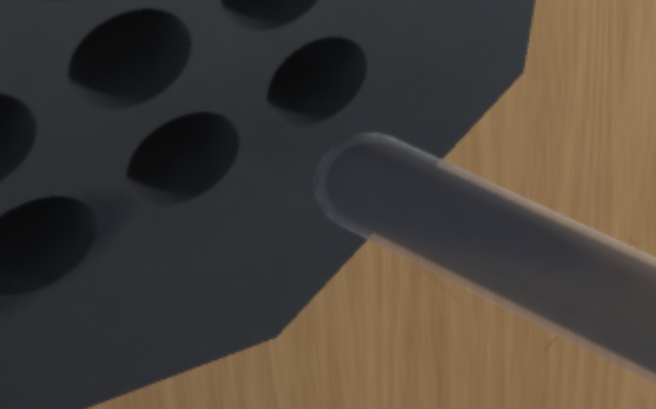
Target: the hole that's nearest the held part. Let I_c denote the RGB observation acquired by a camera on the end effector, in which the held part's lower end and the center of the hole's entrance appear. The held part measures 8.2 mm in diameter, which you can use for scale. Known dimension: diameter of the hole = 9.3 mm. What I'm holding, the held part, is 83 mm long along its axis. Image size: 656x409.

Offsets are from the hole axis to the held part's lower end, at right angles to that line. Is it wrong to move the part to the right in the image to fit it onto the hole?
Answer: No

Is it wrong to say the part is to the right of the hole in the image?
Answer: Yes

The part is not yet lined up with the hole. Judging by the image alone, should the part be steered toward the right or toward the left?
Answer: Toward the right

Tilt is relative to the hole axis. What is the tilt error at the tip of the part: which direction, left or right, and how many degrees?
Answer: Left, 16°

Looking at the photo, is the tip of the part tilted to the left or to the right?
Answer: To the left.

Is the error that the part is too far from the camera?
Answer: Yes

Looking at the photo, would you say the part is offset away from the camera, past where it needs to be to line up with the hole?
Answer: Yes
